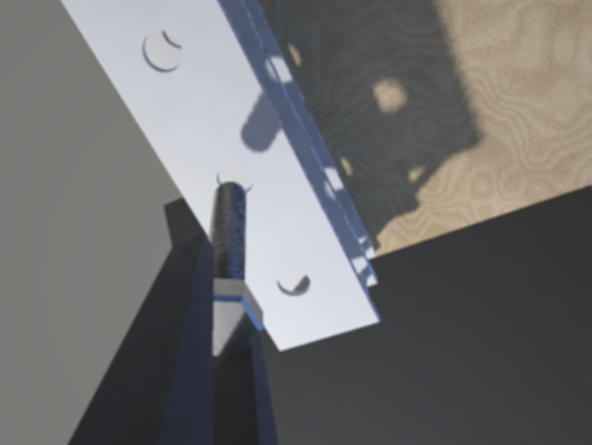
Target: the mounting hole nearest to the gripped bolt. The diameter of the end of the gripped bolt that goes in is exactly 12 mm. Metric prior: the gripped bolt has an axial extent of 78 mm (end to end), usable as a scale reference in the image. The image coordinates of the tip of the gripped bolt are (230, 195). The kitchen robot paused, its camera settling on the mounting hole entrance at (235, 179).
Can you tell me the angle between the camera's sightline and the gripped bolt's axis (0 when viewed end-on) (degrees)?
25

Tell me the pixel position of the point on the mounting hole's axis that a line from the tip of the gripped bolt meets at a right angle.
(230, 195)

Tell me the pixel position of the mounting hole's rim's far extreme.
(230, 195)

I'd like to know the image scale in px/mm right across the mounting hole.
2.7

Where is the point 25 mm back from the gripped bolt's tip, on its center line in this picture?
(227, 228)

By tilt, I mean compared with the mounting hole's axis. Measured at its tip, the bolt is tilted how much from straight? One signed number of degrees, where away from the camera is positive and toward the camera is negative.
+6°

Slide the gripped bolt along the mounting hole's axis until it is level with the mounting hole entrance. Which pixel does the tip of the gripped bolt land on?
(235, 179)

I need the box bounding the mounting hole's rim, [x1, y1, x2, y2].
[216, 162, 253, 196]

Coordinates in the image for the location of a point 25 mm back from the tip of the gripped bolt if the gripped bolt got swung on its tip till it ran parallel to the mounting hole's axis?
(218, 233)

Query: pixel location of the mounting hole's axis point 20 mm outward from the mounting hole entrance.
(226, 206)

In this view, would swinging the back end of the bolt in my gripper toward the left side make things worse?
No

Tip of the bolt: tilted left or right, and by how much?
Left by 5°
